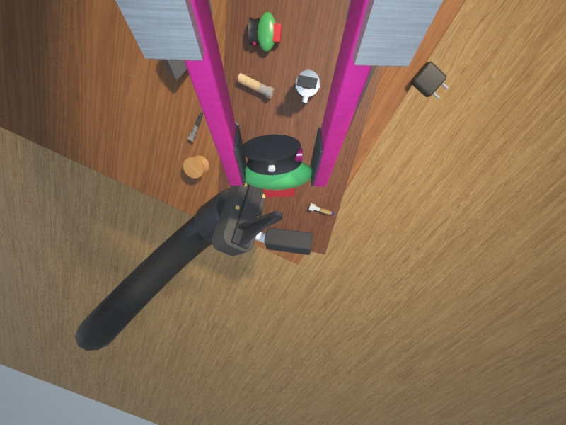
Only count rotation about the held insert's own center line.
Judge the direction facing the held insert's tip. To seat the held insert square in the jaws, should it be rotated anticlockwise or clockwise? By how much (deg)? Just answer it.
Clockwise, 2°

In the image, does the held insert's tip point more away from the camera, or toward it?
Away
